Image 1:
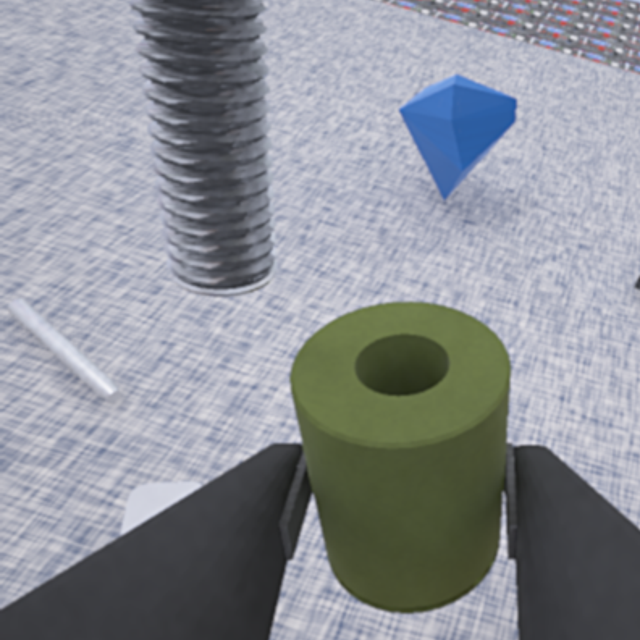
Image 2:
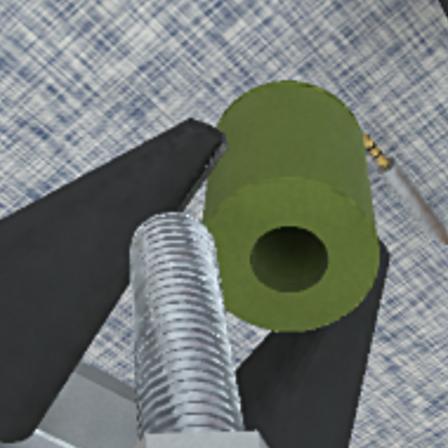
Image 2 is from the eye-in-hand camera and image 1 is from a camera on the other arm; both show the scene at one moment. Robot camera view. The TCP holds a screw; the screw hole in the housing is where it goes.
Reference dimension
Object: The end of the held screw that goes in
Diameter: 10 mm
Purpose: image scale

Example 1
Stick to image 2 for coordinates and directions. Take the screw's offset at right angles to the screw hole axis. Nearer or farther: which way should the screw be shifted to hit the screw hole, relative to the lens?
Farther

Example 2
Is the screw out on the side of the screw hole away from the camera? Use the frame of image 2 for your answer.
No

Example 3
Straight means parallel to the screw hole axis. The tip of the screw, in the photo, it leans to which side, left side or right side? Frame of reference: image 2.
left

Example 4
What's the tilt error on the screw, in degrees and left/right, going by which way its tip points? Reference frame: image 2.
8° left

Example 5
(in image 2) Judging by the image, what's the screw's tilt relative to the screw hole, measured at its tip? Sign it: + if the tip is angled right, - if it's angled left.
-8°

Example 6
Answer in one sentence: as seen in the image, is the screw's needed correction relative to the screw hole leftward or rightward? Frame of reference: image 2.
Its needed correction is rightward.

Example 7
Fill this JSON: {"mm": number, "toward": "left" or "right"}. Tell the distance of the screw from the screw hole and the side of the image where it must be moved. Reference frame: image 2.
{"mm": 15, "toward": "right"}
